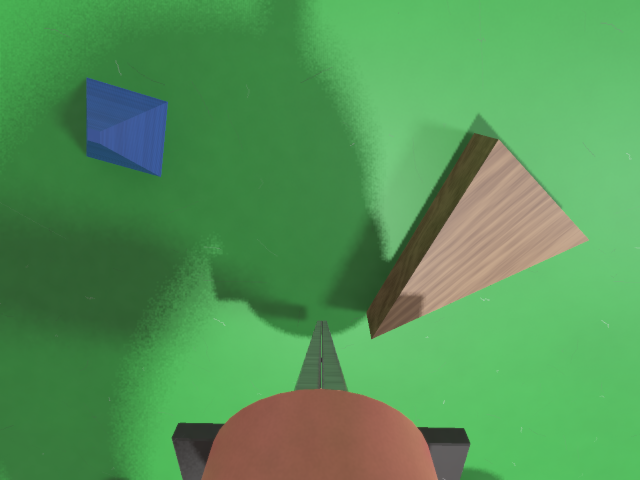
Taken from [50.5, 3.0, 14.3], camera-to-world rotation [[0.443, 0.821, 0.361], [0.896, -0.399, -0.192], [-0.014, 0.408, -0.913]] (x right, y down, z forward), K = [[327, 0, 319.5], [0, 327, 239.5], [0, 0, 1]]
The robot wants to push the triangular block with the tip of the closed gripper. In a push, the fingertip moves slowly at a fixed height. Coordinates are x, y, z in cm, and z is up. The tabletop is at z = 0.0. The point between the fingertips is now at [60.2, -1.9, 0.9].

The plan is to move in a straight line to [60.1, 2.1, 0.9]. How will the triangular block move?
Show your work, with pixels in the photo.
The push goes from [321, 326] to [396, 297].
In the photo, it goes mostly right.
The center of mass is at [469, 238].
The push's line passes below the center of mass.
Pushing right, below the center of mass, turns it counterclockwise.
Answer: It slides, and turns counterclockwise by about 10° (seen from above).

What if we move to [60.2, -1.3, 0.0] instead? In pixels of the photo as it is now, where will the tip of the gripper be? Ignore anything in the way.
[333, 311]

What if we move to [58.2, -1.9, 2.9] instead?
[300, 323]

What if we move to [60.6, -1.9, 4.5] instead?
[325, 391]
